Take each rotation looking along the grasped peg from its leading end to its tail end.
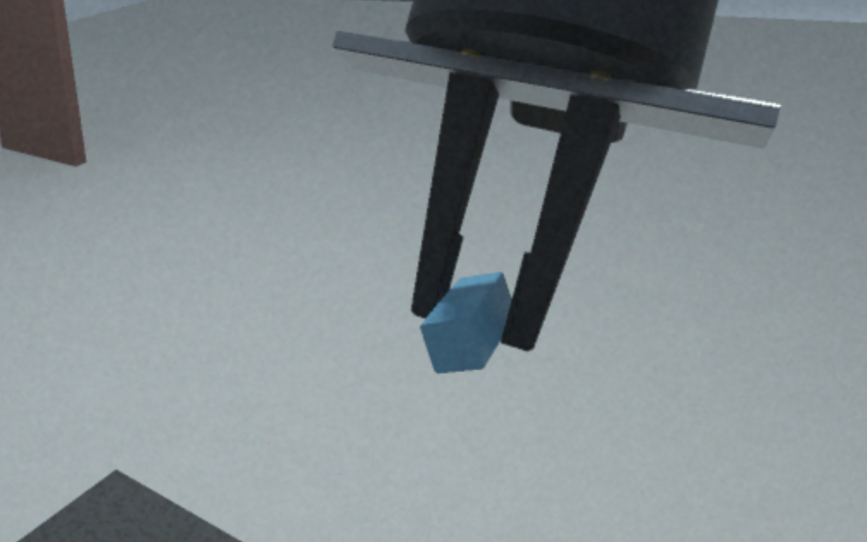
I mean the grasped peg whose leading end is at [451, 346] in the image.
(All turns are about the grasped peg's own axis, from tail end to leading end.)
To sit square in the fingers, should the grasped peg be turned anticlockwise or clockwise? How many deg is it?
Clockwise, 27°
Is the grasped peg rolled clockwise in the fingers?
No
